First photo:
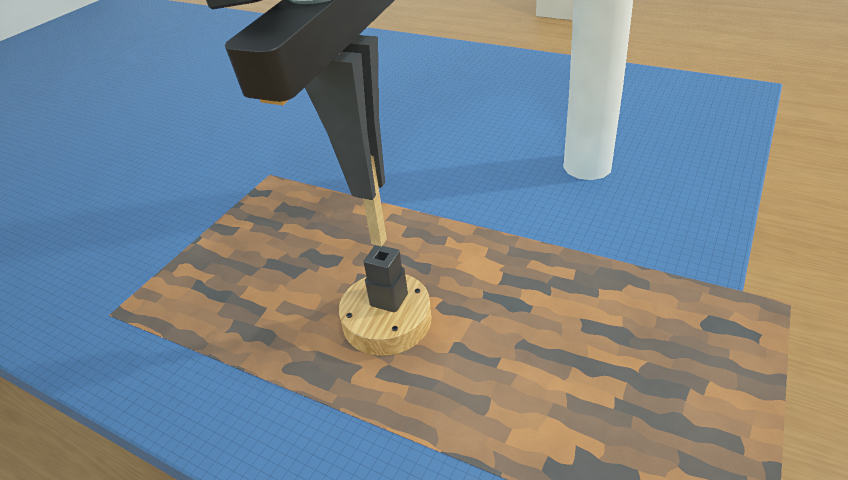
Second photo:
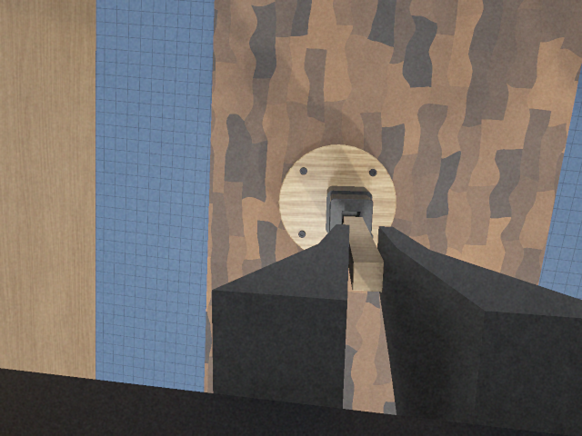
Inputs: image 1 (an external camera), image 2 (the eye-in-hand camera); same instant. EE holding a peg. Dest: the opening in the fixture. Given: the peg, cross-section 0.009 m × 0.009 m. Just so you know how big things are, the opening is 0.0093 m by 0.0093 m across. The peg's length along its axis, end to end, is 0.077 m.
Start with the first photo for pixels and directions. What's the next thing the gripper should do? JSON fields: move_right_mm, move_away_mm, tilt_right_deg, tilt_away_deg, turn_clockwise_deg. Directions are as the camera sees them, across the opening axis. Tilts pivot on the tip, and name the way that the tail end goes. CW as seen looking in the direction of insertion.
{"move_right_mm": -0.1, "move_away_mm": 0.0, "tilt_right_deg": 0, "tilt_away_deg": 0, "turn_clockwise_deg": 0}
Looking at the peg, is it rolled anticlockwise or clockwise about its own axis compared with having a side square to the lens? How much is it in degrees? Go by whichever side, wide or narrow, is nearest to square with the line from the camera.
Hard to tell from this view: probably between 43 degrees clockwise and 12 degrees clockwise. I'd look again from closer, or from another side.
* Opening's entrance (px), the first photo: (381, 255)
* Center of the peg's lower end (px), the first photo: (379, 241)
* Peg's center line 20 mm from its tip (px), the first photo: (375, 221)
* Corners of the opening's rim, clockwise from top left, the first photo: (378, 250), (389, 253), (384, 260), (373, 257)
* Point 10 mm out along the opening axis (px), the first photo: (379, 246)
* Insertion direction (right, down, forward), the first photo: [0.07, 0.75, 0.66]
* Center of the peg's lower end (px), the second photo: (352, 225)
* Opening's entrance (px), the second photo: (350, 220)
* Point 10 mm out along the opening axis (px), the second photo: (352, 223)
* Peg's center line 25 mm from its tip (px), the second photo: (356, 237)
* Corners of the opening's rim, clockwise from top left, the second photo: (342, 211), (360, 211), (359, 228), (341, 228)
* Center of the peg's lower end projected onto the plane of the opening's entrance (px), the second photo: (350, 220)
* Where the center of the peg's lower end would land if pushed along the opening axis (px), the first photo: (381, 255)
